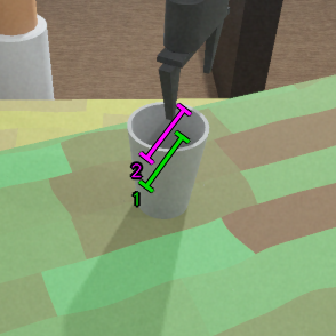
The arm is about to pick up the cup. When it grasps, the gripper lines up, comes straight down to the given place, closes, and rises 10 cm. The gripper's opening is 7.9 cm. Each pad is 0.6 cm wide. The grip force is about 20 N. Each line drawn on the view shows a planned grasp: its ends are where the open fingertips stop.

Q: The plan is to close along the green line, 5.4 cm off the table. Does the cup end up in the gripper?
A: Yes.
